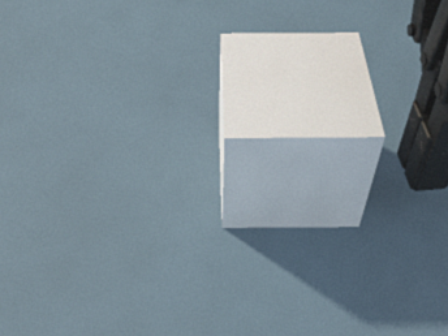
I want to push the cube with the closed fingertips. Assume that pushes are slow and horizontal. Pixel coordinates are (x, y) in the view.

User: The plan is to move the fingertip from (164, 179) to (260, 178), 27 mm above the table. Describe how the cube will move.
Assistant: It slides, and turns counterclockwise by about 20° (seen from above).
